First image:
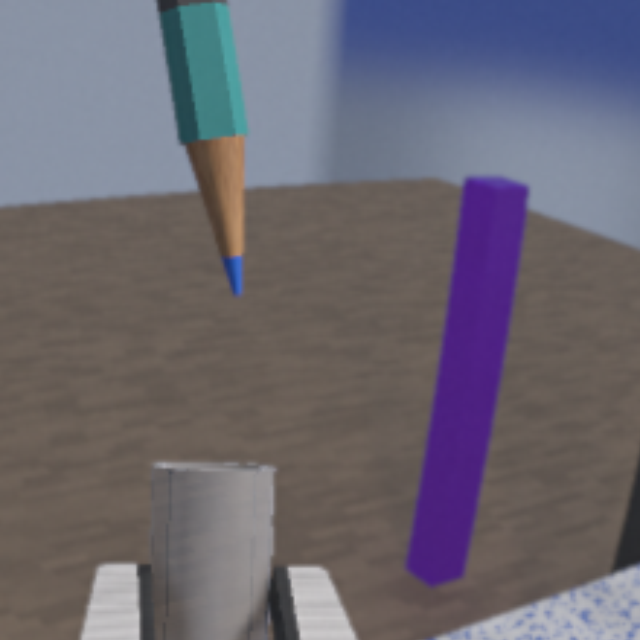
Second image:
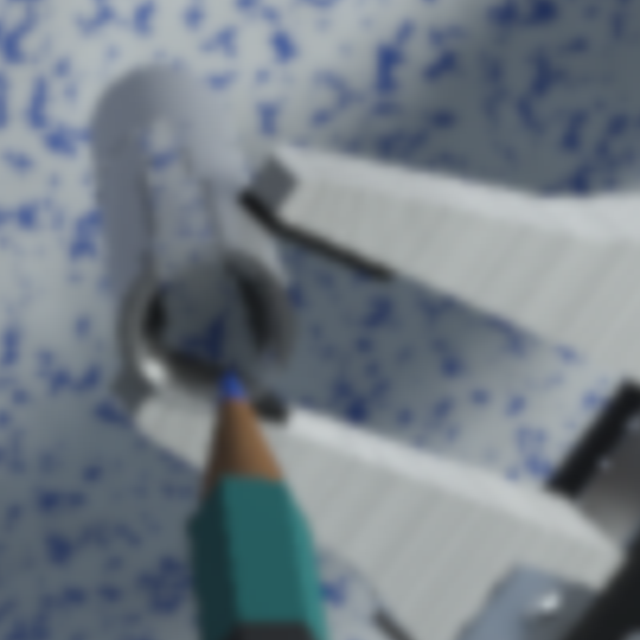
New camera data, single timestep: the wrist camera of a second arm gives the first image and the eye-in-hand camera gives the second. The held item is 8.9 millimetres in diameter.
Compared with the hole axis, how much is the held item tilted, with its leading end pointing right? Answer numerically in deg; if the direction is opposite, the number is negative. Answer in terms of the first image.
9.0
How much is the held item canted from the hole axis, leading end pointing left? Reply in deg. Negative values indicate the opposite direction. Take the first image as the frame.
-9.0
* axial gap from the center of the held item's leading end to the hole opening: 21.4 mm
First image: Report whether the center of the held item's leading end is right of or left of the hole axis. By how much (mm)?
right, 2.5 mm
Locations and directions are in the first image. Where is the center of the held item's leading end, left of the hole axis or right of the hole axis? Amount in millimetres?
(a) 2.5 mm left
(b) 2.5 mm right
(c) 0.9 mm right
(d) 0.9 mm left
b
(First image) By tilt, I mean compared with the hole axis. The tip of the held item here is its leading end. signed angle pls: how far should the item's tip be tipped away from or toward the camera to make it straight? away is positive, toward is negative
-7.6°
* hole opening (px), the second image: (206, 330)
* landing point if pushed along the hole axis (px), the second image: (207, 293)
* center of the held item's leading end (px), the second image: (228, 378)
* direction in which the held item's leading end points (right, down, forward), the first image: [0.15, 0.97, 0.18]
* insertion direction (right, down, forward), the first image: [-0.02, 1.00, 0.07]
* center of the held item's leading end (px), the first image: (237, 295)
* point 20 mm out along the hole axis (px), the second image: (225, 412)
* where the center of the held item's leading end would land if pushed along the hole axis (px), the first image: (233, 465)
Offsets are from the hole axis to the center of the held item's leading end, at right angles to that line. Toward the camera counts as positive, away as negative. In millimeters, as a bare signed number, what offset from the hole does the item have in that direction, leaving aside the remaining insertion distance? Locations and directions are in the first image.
-2.2
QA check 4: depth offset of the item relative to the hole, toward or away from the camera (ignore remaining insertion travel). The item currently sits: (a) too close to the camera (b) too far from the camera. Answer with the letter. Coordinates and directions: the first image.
b
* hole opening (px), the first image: (213, 466)
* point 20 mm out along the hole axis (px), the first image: (216, 305)
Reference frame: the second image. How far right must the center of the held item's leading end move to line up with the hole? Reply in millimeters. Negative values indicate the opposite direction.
-0.8
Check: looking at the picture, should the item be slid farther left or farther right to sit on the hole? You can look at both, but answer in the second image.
Farther left
